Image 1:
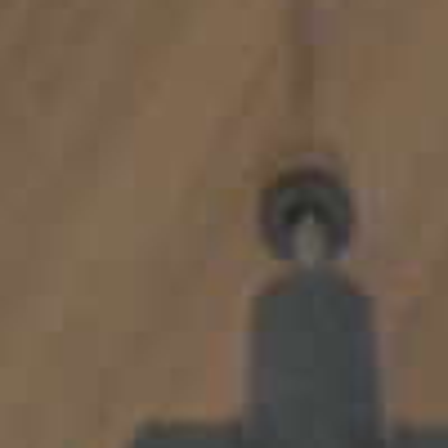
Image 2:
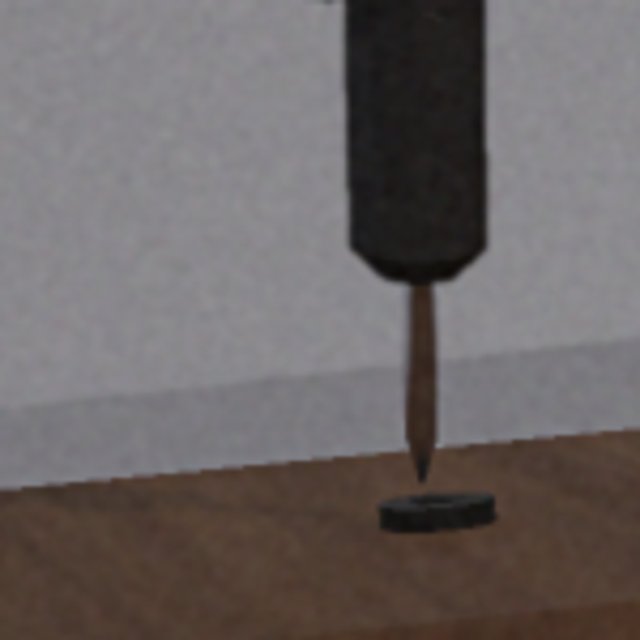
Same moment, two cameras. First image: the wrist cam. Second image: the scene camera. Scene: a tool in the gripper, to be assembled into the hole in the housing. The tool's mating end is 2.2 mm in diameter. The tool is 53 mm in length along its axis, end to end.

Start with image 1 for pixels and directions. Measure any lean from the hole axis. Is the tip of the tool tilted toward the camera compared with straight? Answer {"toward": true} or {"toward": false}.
{"toward": true}
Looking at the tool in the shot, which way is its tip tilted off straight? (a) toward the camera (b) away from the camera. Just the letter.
a
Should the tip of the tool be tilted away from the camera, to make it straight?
Yes
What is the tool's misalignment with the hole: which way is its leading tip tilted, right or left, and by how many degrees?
Right, 4 degrees
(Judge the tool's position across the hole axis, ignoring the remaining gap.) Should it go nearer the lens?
No
